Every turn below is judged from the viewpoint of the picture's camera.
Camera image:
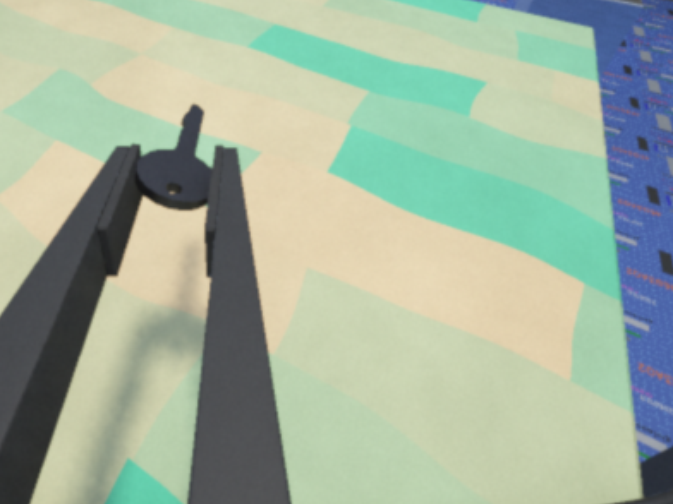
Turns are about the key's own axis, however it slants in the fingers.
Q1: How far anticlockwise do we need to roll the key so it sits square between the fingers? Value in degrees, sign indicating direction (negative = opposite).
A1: 19
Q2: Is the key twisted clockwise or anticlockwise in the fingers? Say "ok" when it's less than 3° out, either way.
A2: clockwise
